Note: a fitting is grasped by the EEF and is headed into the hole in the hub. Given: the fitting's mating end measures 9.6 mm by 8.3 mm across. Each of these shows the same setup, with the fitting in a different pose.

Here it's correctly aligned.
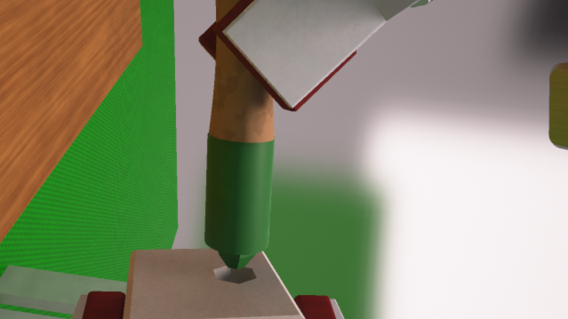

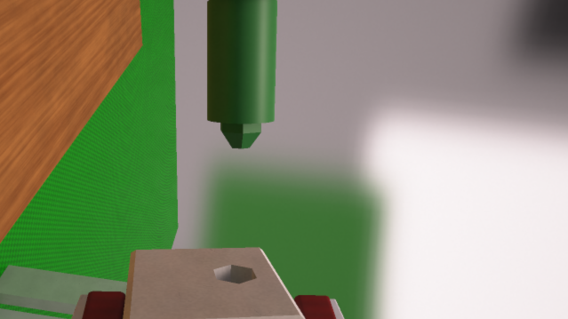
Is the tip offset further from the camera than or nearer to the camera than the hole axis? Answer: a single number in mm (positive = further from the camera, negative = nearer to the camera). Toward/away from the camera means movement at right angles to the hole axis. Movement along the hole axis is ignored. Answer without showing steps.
0.0
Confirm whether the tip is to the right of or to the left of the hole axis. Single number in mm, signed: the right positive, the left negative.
0.0
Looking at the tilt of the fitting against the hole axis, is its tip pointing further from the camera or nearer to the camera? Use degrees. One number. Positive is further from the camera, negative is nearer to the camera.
0
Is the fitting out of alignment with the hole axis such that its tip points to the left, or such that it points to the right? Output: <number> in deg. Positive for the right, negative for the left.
2
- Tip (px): [240, 147]
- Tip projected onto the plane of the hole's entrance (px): [234, 273]

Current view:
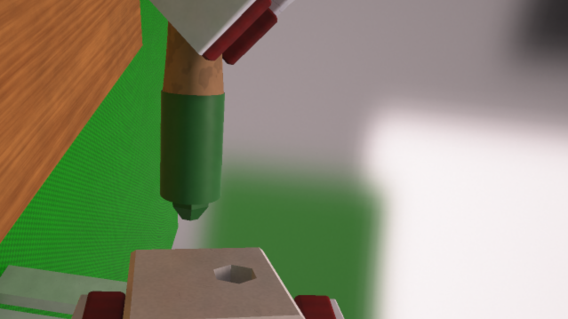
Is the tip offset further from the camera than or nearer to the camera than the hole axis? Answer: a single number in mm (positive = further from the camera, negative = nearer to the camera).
7.2
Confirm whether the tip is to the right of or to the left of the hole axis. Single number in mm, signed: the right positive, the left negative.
-10.9
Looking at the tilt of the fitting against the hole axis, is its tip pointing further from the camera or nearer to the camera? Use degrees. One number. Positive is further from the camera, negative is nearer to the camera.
2
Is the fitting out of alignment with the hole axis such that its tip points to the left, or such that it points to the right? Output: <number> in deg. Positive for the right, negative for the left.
0
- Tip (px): [189, 217]
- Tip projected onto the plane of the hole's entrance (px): [188, 259]
